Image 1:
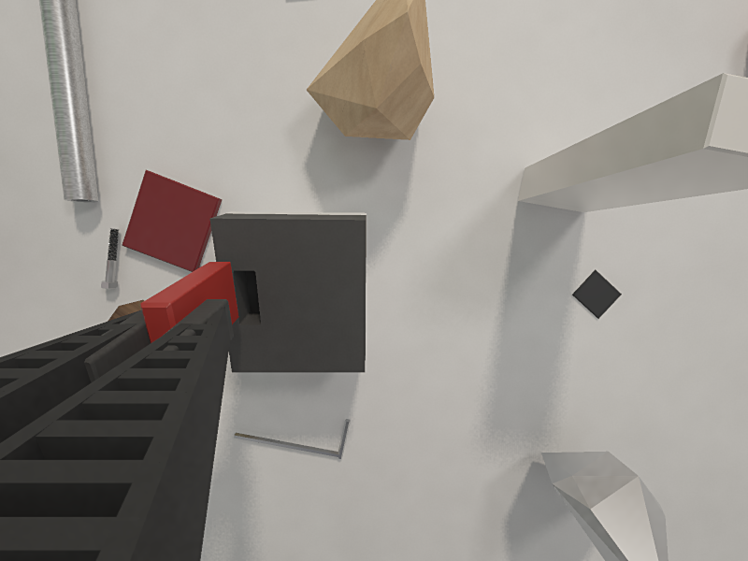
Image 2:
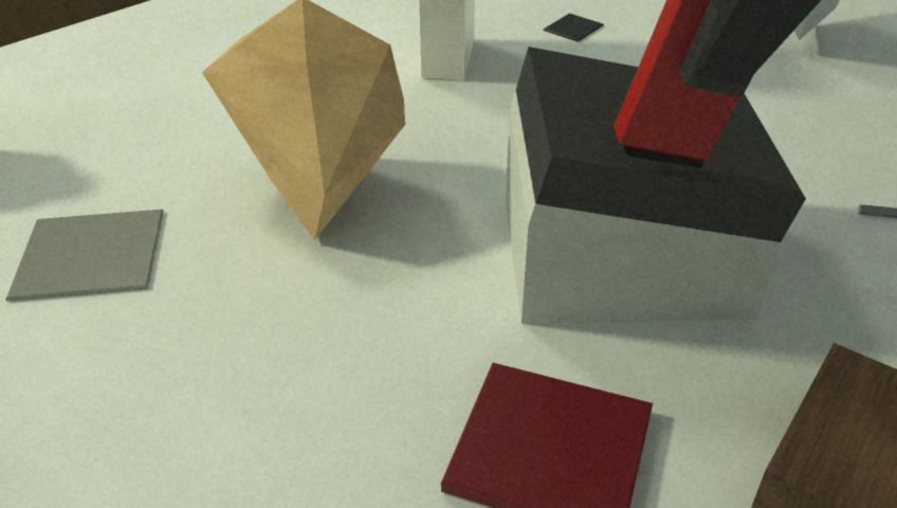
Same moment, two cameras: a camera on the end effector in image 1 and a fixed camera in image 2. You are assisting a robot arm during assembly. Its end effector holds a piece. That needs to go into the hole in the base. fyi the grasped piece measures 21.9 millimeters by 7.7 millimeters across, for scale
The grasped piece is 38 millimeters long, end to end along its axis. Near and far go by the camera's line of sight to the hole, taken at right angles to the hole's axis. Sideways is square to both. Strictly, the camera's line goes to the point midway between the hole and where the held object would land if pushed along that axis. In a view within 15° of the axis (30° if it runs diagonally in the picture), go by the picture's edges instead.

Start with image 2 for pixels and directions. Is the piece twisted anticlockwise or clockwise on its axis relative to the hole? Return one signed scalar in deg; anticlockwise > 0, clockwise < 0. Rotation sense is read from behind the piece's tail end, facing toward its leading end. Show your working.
Across its leading end, its midline runs from [617, 137] to [699, 152]
Matched to the hole, that would run from [617, 137] to [699, 153]
So it's rolled about 1° anticlockwise
So: 1

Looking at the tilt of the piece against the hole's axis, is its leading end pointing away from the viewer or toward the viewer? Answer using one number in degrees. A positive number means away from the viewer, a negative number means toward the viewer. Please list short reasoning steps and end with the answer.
If it were straight, the piece would be seen about 63° from end-on
It's seen about 62° from end-on
Its tail end leans 63 - 62 = 1° toward the viewer, so its leading end points away from the viewer
So: 1

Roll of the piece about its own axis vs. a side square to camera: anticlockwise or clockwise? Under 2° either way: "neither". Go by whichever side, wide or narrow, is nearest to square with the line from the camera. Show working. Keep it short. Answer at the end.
Across its leading end, its midline runs from [617, 137] to [699, 152]
Square to the camera, that would run from [618, 127] to [700, 162]
So it's rolled about 25° anticlockwise
So: Anticlockwise

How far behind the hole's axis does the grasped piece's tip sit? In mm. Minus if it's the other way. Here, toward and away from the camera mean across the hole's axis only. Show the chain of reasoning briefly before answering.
Image 2: leading end at [659, 145], hole at [667, 153]
Image 1: leading end at [225, 289], hole at [247, 298]
Let g be the gap along the axis, d the offset away from image 2's camera, and s the offset to the right in image 2
s ≈ -2.6 mm
In image 2 it looks 1.1 mm out along the axis: 0.89 g + 0.46 d = 1.1
In image 1 it looks -7.9 mm across the axis (right is positive): 0.94 d + 0.34 s = -7.9
Solving: g = 5.1 mm, d = -7.5 mm
So: -7.5

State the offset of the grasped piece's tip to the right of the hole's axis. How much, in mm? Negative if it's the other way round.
-2.6

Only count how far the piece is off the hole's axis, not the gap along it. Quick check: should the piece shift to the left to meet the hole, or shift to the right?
It should shift to the right.
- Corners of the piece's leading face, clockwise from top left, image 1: [211, 262], [229, 262], [237, 315], [220, 315]
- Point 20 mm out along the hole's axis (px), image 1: [226, 320]
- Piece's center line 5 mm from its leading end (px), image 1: [219, 294]
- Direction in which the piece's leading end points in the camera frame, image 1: [0.00, -0.34, 0.94]
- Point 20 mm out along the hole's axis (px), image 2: [699, 81]
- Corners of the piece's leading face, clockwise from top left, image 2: [615, 129], [696, 145], [703, 160], [620, 145]
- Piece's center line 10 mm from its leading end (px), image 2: [675, 108]
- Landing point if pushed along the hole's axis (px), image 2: [651, 163]
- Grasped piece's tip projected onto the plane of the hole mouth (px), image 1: [230, 285]

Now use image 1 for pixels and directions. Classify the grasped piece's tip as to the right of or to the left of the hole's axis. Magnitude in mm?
5.6 mm left
